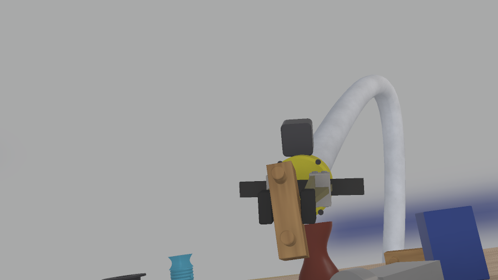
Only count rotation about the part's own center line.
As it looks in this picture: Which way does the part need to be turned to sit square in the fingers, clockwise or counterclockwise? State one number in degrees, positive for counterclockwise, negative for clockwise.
-8
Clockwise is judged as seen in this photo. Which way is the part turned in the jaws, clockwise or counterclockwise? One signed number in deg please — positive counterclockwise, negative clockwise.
8
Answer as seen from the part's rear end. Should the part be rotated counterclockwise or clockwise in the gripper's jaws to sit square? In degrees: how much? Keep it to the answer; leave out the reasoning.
8 deg counterclockwise
